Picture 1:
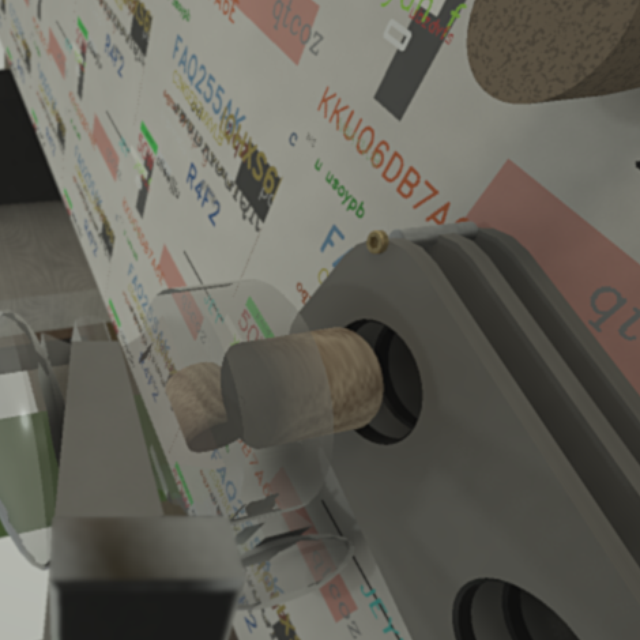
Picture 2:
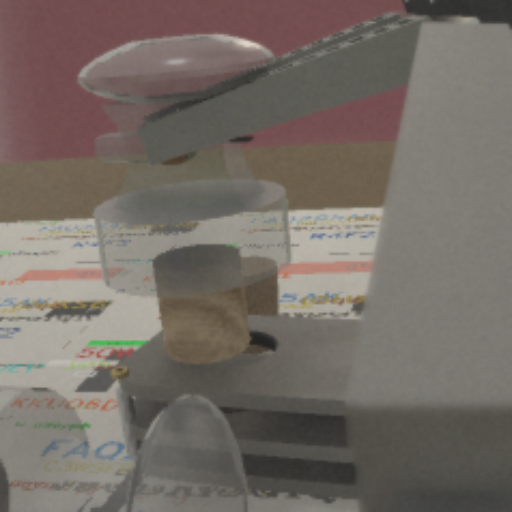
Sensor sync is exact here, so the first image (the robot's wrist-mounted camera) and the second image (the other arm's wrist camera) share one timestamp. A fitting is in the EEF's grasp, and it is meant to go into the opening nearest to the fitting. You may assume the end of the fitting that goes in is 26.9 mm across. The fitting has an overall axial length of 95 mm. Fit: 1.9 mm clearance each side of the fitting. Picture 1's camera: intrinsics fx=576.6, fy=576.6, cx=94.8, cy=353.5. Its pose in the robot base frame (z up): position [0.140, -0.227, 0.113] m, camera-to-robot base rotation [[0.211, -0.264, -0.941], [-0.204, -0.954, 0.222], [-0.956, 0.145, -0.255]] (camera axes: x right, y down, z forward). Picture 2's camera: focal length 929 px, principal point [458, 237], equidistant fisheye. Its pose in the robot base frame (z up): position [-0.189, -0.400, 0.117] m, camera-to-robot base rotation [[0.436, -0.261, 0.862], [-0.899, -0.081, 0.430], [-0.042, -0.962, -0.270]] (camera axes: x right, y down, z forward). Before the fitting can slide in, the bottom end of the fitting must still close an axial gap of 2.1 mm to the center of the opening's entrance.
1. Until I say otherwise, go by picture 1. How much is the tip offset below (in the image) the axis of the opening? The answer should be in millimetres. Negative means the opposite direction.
-2.3
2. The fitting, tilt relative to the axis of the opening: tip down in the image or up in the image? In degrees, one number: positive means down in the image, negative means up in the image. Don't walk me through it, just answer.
0.0
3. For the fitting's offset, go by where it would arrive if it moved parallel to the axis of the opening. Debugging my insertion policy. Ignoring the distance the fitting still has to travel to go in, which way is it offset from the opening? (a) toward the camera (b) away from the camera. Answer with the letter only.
b
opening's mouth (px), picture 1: [371, 381]
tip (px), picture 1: [346, 377]
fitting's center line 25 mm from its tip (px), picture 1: [263, 392]
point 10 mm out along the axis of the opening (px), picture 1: [337, 388]
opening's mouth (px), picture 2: [227, 348]
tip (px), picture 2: [208, 347]
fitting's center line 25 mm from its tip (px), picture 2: [198, 271]
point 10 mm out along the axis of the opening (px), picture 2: [223, 319]
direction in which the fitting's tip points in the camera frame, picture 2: [0.04, 0.96, 0.27]
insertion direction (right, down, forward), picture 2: [0.04, 0.96, 0.27]
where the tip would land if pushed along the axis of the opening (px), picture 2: [209, 353]
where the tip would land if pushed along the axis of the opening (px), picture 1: [353, 375]
